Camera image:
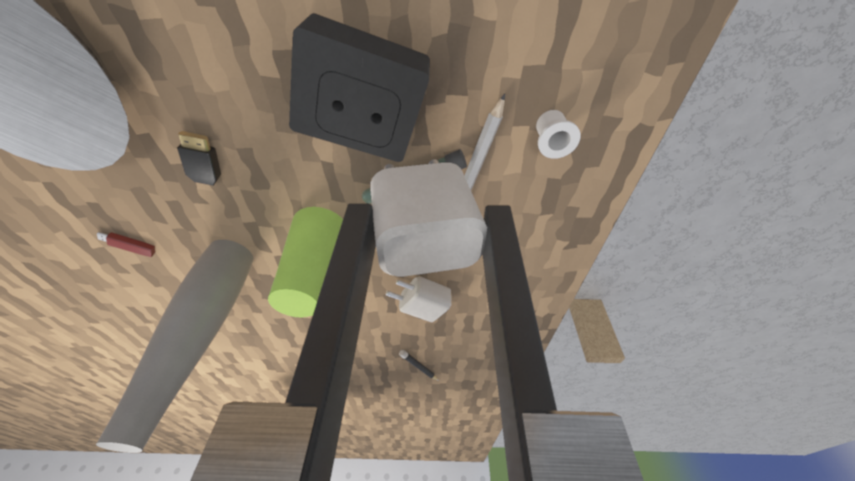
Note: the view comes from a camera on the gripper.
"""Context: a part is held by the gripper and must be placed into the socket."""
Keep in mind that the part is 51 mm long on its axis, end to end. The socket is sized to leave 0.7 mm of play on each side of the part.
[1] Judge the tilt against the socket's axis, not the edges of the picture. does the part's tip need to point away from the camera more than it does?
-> no
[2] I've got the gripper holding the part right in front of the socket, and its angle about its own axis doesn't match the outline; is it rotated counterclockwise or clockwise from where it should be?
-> It's rotated 19° counterclockwise from where it should be.
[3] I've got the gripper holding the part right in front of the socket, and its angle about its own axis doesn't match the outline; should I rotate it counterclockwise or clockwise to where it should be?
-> Rotate it 19° clockwise.
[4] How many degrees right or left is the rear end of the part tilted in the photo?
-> 11° right.
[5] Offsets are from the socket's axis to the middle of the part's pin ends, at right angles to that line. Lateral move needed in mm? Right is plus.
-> -28.8 mm
